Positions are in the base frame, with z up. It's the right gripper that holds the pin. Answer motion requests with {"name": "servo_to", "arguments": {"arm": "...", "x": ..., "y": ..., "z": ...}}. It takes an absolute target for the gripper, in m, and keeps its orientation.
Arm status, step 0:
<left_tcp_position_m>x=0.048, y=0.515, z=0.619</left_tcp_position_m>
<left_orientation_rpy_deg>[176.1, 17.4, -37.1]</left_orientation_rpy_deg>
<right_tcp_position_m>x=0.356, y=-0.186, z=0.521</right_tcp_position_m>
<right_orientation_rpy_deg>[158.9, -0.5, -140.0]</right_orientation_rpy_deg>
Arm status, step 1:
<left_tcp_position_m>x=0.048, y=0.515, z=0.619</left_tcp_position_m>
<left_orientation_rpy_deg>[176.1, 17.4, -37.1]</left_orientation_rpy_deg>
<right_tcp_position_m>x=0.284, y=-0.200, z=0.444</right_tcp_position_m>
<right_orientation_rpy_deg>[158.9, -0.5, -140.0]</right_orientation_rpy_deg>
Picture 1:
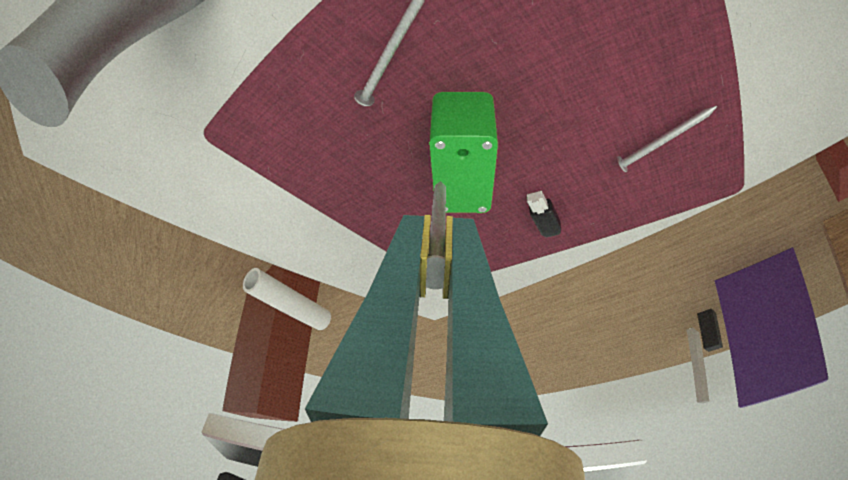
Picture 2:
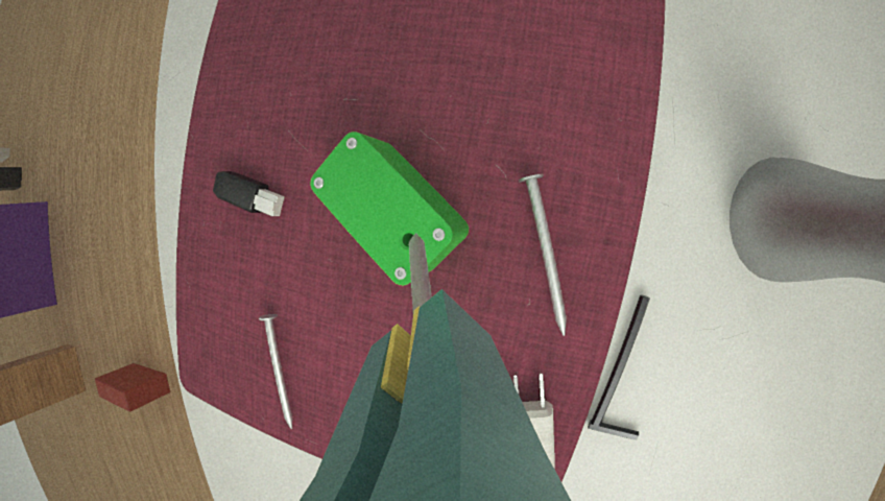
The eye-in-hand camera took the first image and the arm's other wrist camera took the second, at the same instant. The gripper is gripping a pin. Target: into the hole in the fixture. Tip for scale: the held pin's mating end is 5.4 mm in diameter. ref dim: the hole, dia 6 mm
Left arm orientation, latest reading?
[176.1, 17.4, -37.1]
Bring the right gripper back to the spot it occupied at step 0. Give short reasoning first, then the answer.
Now at x=0.284, y=-0.200, z=0.444
Move by x=0.072, y=0.014, z=0.077
x: 0.284 + 0.072 = 0.356
y: -0.200 + 0.014 = -0.186
z: 0.444 + 0.077 = 0.521
Answer: {"name": "servo_to", "arguments": {"arm": "right", "x": 0.356, "y": -0.186, "z": 0.521}}
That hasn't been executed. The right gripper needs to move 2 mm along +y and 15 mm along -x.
{"name": "servo_to", "arguments": {"arm": "right", "x": 0.269, "y": -0.198, "z": 0.444}}
